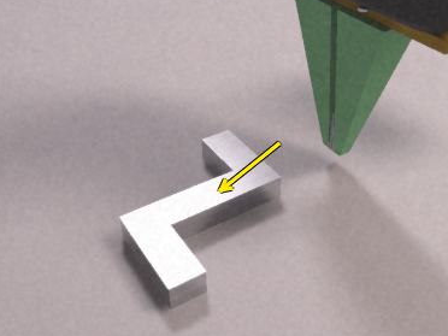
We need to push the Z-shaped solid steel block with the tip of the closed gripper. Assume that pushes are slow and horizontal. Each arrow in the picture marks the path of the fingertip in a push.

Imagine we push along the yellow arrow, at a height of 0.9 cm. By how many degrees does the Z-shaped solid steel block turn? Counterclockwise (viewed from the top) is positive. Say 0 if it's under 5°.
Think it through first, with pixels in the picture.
The push goes from (278, 143) to (220, 190).
In the picture, it goes mostly left.
The center of mass is at (204, 206).
The push's line passes through the center of mass.
Pushing left, through the center of mass, slides it with almost no turn.
Answer: 0
